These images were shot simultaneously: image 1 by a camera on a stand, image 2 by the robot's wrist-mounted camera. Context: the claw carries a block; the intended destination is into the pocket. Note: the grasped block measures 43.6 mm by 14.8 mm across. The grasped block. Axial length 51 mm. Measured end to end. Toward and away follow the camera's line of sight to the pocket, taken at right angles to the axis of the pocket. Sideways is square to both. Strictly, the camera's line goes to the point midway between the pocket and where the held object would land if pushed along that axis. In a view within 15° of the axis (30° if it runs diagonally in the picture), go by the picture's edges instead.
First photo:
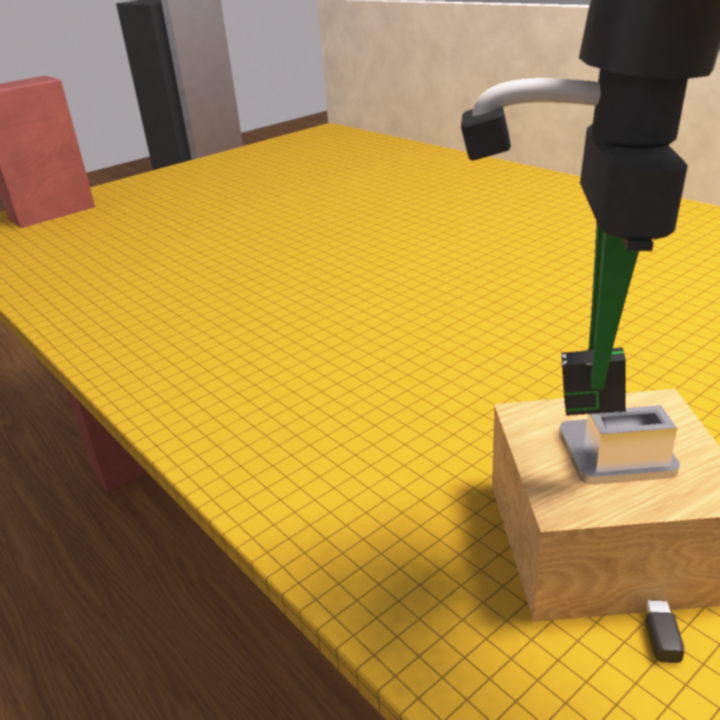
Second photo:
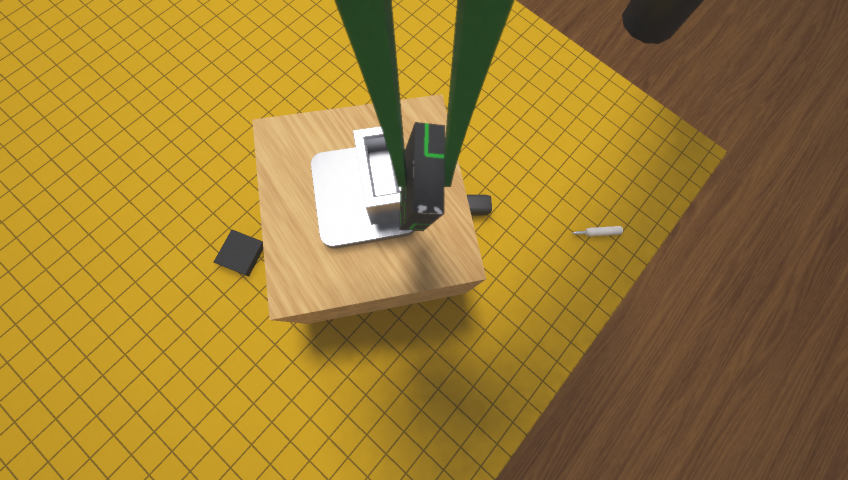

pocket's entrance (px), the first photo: (631, 418)
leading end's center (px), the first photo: (594, 407)
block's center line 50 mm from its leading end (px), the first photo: (592, 357)
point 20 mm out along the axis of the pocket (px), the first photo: (634, 398)
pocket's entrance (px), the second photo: (381, 164)
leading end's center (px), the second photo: (412, 195)
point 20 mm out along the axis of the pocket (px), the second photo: (379, 149)
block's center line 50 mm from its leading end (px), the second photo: (428, 168)
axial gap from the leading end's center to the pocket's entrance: 25.7 mm
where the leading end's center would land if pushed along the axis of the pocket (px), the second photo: (411, 210)
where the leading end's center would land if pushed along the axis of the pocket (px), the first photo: (591, 434)

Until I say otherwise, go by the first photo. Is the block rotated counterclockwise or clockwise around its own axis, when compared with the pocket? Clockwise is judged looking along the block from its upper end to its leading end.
clockwise

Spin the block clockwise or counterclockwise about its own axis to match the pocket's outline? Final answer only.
counterclockwise

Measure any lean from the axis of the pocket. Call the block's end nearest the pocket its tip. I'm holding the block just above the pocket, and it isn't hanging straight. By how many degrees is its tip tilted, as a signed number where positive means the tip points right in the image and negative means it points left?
5°

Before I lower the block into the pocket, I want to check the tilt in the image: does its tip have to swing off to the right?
No

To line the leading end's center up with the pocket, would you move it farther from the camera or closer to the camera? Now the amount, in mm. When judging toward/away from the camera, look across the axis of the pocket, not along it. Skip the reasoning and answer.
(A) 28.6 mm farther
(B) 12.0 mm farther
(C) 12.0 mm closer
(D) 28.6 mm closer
A

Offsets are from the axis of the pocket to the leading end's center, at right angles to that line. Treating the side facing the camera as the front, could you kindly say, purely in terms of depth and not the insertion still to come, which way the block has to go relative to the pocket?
Toward the back

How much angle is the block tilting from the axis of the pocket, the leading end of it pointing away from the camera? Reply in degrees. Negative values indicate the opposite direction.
10

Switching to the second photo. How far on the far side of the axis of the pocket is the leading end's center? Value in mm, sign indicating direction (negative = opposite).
-35.7

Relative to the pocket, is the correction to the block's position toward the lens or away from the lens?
Away from the lens
